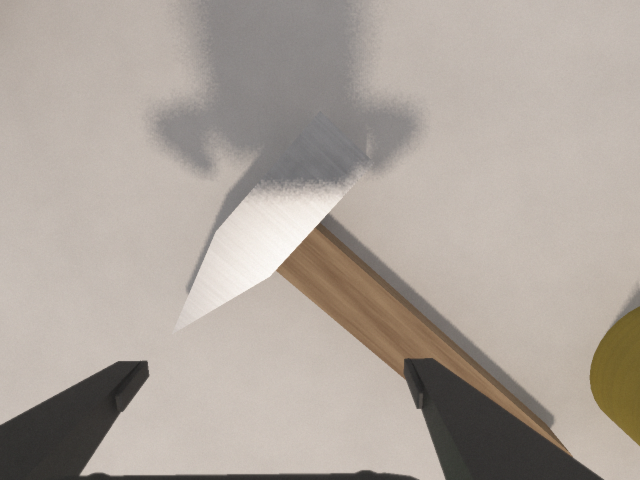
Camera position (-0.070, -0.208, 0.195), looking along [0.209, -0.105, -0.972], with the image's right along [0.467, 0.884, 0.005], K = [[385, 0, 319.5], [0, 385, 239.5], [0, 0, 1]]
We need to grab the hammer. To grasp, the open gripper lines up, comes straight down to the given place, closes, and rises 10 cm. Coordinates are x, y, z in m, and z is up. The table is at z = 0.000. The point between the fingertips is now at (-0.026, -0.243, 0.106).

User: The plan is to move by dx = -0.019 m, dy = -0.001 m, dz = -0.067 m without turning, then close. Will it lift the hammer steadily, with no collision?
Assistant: No.

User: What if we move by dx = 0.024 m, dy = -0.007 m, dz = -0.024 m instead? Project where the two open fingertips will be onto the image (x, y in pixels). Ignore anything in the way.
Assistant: (202, 392) and (398, 390)

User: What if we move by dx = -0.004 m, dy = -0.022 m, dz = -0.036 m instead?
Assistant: (133, 328) and (319, 326)
